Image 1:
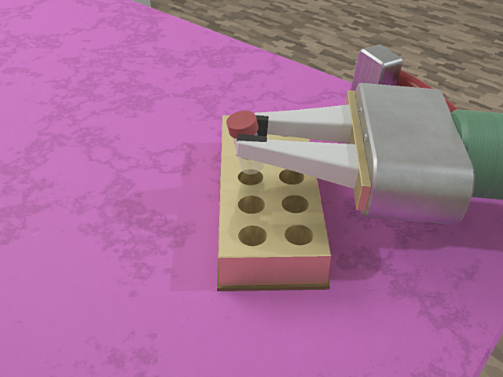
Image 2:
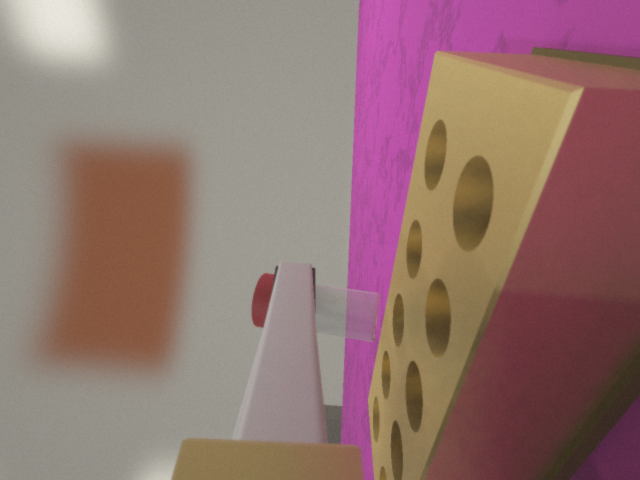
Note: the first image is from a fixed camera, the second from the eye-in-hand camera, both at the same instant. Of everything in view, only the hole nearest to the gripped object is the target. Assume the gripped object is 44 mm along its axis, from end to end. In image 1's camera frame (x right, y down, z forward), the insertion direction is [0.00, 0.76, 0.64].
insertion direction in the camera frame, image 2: [1.00, 0.06, -0.04]
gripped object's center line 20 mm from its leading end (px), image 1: (247, 146)
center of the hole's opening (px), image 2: (398, 319)
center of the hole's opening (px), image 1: (250, 177)
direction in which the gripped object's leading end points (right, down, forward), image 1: [0.17, 0.71, 0.68]
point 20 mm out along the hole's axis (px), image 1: (250, 155)
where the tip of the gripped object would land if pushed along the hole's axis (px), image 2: (399, 319)
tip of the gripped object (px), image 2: (376, 317)
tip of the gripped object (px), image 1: (252, 167)
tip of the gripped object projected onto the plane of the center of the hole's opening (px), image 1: (252, 175)

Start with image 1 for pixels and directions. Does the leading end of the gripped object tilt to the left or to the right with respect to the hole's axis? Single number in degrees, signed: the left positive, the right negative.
-10

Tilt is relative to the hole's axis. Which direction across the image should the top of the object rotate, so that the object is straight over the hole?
Right

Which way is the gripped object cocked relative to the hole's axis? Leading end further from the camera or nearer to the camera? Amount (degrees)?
further, 4 degrees

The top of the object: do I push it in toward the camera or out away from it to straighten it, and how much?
Out away from the camera, 4 degrees
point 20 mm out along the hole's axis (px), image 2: (343, 315)
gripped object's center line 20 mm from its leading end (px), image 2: (322, 309)

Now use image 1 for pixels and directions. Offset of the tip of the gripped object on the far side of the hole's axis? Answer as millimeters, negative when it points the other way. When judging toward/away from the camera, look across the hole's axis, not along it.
2

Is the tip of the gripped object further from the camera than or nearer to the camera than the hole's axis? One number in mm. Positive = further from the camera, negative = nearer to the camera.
2
